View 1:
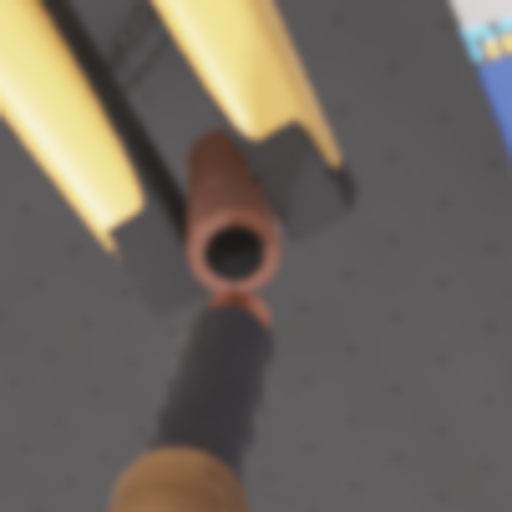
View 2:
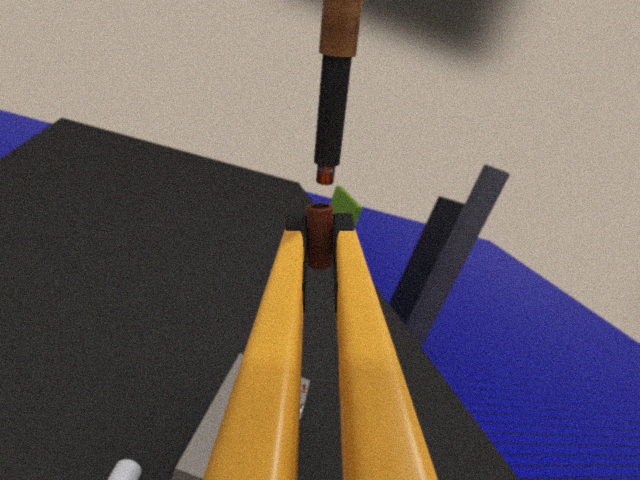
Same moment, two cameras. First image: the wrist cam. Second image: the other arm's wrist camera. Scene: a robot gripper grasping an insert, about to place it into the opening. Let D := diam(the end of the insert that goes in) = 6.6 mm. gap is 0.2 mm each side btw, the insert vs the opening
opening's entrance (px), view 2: (320, 206)
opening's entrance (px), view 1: (234, 253)
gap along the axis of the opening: 8.4 mm
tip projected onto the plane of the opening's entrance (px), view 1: (234, 282)
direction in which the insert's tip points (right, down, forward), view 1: [0.16, -0.52, 0.84]
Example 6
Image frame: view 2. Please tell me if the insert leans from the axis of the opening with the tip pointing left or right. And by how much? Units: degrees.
left, 5°
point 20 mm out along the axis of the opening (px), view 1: (240, 340)
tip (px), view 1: (236, 317)
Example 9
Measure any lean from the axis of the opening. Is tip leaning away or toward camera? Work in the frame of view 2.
away
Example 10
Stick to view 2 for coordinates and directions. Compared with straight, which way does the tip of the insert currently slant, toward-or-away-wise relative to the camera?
Away from the camera
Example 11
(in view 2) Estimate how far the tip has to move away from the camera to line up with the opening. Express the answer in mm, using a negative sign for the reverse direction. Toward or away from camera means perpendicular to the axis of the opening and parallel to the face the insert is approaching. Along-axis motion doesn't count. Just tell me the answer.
-2.9
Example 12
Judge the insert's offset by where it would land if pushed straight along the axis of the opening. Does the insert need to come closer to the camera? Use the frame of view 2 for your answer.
Yes.
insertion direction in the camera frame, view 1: [0.01, -0.59, 0.81]
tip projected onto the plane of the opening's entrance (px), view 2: (324, 203)
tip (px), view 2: (324, 182)
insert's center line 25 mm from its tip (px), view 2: (331, 113)
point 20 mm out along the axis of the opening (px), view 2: (320, 151)
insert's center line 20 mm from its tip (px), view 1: (213, 397)
